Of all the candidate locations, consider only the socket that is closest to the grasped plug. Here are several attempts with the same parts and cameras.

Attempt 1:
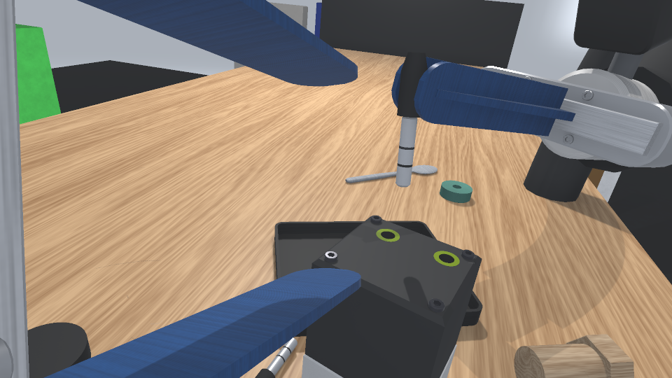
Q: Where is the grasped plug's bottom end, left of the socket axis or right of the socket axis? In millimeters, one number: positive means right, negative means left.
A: +2.6
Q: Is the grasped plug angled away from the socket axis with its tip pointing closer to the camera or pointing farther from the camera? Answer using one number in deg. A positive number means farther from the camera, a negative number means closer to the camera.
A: -7
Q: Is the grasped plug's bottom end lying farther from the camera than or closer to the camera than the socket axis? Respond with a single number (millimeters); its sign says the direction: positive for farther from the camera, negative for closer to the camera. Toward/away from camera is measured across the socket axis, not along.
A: -0.6
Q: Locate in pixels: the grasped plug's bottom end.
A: (402, 185)

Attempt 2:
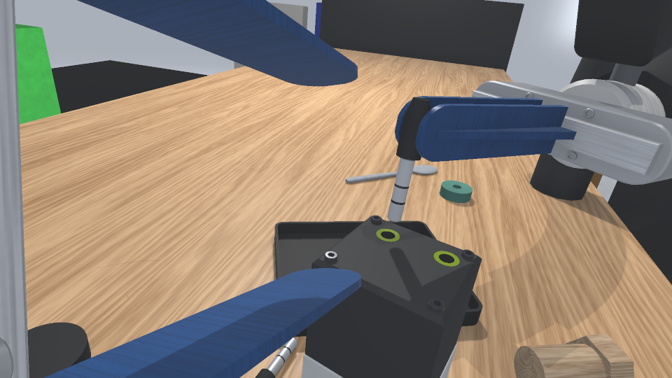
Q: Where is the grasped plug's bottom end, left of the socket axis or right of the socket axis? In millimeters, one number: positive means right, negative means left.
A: +1.4
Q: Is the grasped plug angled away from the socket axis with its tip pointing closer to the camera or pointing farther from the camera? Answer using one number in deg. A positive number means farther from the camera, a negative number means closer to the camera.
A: -5
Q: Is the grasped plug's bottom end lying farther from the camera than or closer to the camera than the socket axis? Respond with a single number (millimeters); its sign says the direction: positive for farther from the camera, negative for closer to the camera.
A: -1.4
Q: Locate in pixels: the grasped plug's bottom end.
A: (393, 220)

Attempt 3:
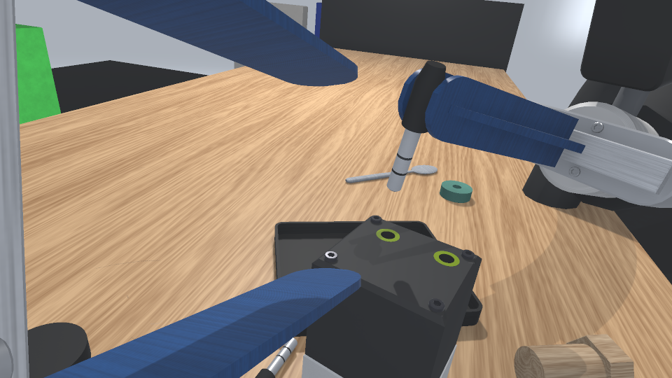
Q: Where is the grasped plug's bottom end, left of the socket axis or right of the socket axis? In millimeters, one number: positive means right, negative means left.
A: -1.1
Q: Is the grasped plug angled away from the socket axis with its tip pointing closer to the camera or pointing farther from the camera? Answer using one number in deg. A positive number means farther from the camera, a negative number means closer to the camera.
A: +9
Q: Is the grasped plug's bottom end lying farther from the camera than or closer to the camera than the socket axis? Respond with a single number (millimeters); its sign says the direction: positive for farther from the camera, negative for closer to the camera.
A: -4.0
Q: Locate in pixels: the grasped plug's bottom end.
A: (393, 188)
